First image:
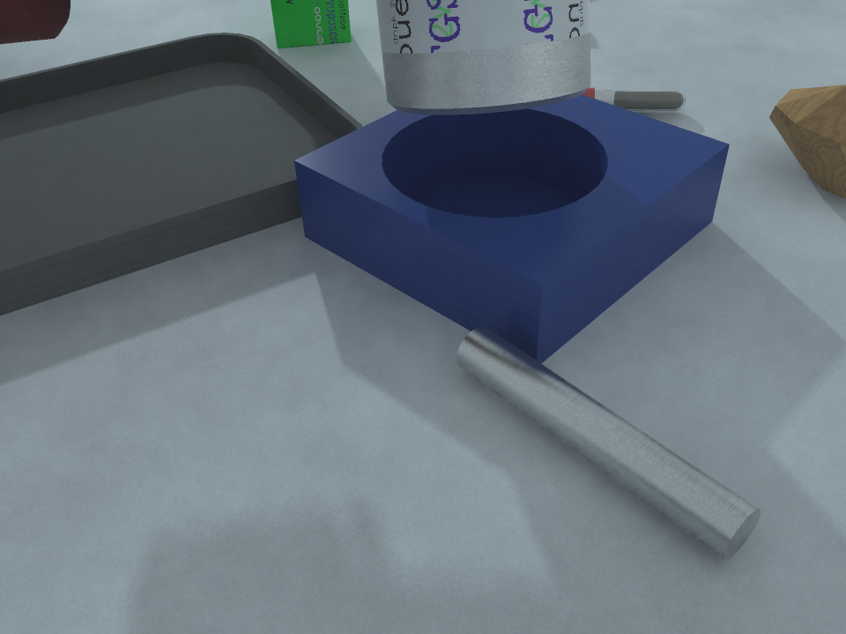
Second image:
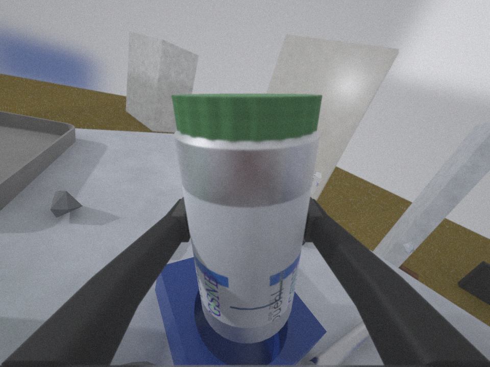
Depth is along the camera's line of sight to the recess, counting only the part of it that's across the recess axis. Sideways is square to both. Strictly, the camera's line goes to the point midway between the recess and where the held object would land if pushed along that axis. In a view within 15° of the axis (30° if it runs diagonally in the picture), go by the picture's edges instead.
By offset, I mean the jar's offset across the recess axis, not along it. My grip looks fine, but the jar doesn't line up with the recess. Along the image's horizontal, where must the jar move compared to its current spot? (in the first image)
To the right of it.
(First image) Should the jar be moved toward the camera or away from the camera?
toward the camera
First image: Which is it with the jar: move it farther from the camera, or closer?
Move it closer to the camera, 2.1 mm.
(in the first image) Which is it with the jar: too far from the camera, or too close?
Too far from the camera, 2.1 mm.
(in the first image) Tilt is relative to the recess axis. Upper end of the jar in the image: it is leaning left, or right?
left
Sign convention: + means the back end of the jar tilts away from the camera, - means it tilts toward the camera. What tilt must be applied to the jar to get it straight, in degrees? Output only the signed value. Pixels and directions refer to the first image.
-17
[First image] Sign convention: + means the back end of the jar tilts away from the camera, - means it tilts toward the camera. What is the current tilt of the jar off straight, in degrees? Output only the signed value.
+17
